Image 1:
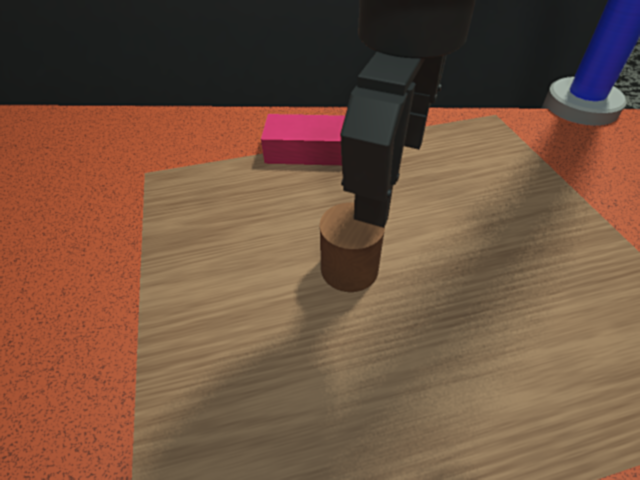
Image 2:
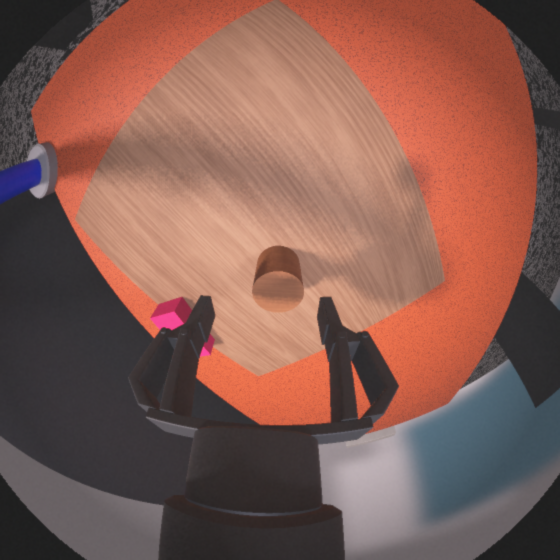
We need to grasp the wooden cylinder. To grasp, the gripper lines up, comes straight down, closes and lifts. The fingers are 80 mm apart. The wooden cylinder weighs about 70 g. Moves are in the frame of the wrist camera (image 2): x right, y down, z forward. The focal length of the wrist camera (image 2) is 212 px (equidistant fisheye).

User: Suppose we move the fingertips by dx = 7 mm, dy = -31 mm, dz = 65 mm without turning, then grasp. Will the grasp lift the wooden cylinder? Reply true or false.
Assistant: true
